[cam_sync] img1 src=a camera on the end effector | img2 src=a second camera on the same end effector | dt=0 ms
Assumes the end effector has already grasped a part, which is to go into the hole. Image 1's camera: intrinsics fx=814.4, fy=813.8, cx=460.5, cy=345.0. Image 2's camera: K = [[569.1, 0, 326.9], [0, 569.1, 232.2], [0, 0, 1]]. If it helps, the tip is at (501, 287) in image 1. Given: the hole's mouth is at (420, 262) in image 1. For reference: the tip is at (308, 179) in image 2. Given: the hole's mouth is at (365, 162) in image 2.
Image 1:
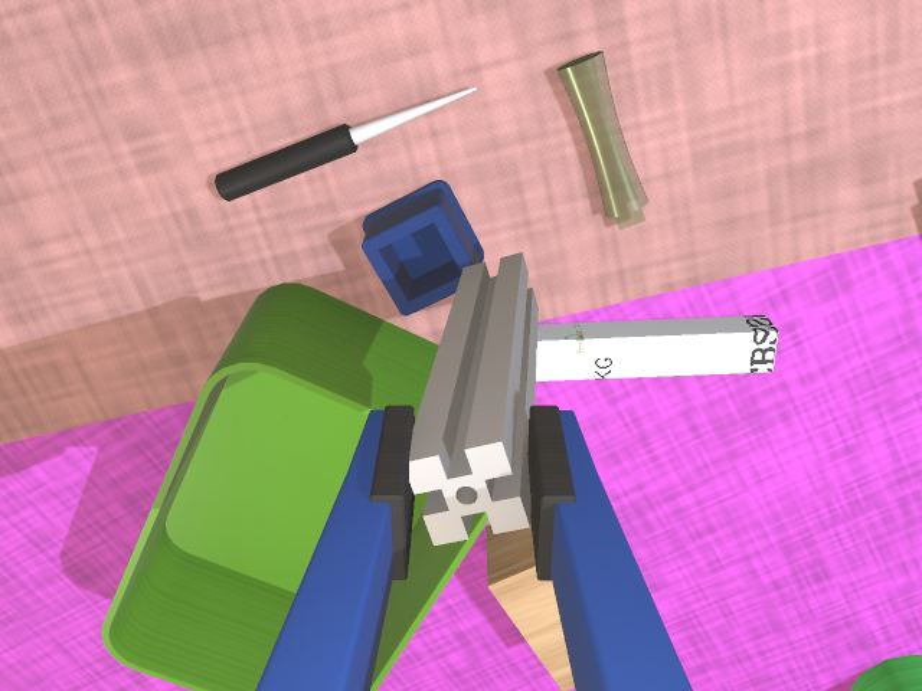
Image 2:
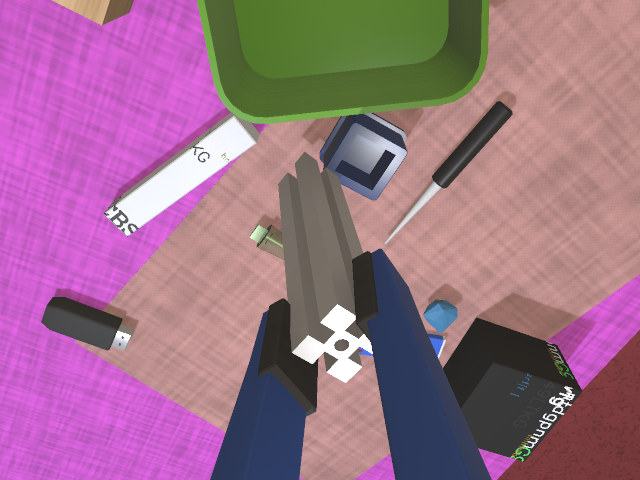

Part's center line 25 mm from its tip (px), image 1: (496, 315)
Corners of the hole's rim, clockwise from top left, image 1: (378, 249), (433, 222), (463, 275), (408, 301)
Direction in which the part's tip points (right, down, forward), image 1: [0.10, -0.40, 0.91]
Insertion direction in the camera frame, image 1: [0.01, -0.44, 0.90]
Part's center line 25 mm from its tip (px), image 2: (312, 202)
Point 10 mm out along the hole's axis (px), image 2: (366, 171)
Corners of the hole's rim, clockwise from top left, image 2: (357, 133), (395, 155), (372, 190), (334, 170)
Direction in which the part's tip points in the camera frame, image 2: [-0.11, -0.46, 0.88]
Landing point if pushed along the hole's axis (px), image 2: (308, 178)
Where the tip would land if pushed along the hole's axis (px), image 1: (501, 285)

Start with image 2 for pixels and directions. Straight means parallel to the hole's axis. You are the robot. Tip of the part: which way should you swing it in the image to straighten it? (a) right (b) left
a

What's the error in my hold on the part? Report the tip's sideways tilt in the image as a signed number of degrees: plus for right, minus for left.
-6°

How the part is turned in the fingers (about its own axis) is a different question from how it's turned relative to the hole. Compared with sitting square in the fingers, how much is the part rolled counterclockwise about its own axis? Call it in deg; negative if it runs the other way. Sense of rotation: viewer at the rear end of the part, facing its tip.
+17

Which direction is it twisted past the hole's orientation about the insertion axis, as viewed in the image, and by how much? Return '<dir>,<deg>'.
clockwise,10

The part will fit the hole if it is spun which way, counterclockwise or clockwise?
counterclockwise

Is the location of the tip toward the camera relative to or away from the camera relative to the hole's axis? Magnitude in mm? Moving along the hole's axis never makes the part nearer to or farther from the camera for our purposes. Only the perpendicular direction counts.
6.5 mm away

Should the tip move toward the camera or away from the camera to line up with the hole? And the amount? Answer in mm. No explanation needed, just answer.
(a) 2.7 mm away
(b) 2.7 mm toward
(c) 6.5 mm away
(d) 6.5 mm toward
d
